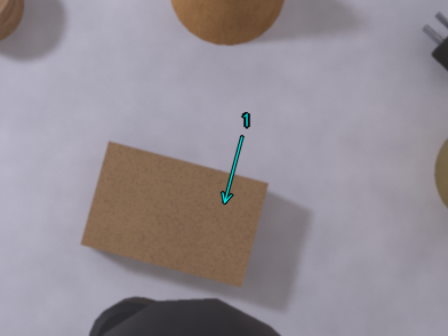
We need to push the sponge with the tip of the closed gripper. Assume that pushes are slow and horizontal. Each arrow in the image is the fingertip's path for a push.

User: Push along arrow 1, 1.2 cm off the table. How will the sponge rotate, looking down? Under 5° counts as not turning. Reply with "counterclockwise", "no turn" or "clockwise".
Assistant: clockwise
